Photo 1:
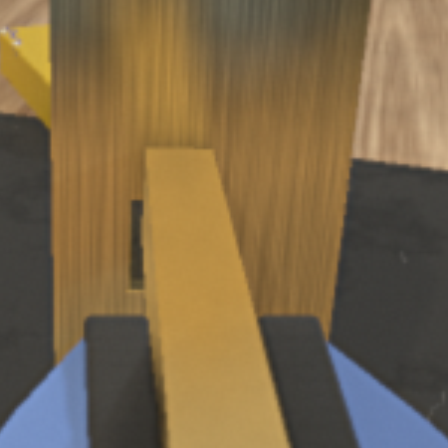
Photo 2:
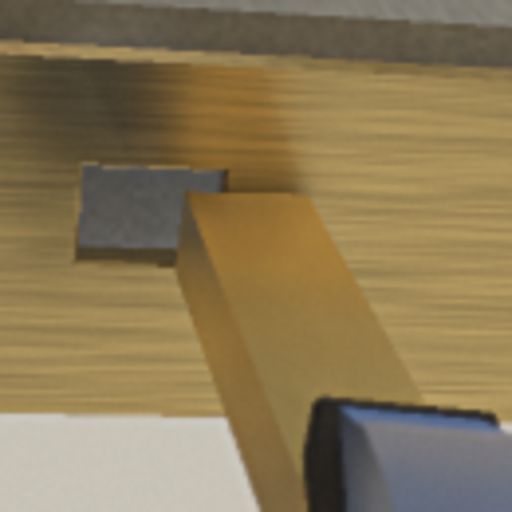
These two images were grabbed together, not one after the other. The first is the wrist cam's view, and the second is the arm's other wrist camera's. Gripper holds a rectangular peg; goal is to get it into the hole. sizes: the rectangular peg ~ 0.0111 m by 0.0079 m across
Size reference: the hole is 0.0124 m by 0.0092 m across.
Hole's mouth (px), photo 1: (168, 247)
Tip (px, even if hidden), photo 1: (176, 190)
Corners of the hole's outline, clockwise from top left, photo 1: (132, 202), (207, 202), (202, 290), (130, 290)
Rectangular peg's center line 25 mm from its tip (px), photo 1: (188, 277)
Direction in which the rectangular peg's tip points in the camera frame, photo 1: [0.05, -0.41, 0.91]
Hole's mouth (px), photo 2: (149, 217)
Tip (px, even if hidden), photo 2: (239, 231)
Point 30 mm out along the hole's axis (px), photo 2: (180, 408)
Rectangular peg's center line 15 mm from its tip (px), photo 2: (276, 313)
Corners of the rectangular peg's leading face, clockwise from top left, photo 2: (188, 194), (298, 197), (288, 265), (180, 264)
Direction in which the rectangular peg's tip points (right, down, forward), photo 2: [-0.18, -0.54, 0.83]
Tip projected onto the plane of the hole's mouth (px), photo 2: (238, 227)
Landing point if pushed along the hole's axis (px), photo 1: (176, 188)
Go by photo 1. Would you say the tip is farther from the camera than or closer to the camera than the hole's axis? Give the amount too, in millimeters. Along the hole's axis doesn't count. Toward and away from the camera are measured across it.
7.8 mm closer
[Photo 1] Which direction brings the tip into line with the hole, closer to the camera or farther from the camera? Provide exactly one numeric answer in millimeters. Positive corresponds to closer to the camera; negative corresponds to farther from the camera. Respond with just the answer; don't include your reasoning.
-7.8
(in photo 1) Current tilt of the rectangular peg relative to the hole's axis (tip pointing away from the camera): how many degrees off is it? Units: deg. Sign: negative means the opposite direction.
4.5
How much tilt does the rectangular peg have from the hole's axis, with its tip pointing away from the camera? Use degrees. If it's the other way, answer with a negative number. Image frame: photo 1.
4.5
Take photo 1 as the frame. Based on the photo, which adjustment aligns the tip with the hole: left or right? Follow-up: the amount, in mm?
2.1 mm left
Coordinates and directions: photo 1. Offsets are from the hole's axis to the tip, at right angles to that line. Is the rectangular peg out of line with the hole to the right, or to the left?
right
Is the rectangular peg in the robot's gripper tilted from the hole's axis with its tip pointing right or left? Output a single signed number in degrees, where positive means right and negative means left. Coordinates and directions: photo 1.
0.7
